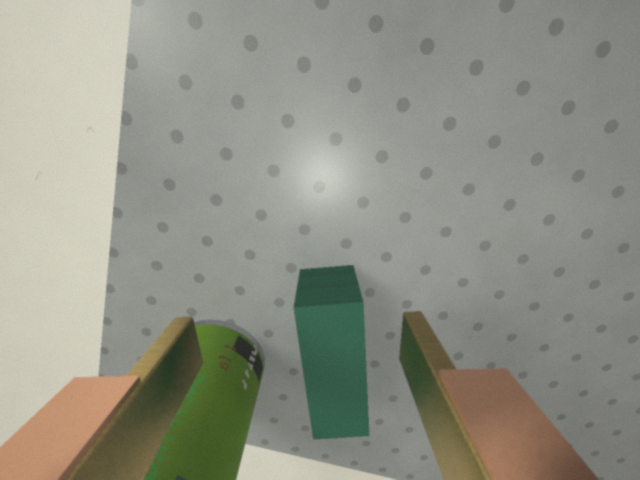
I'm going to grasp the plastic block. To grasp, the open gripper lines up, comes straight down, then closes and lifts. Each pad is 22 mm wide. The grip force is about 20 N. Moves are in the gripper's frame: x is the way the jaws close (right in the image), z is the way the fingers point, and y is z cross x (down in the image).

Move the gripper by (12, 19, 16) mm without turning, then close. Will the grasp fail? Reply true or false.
true

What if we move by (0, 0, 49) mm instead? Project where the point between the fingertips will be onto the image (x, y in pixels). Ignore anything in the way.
(306, 275)

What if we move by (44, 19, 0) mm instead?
(413, 372)

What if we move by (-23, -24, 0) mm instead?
(228, 281)

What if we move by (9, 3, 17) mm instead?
(322, 313)

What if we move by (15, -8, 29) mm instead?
(334, 280)

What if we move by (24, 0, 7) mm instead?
(360, 323)

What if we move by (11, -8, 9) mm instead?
(328, 304)

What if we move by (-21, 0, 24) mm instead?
(257, 301)
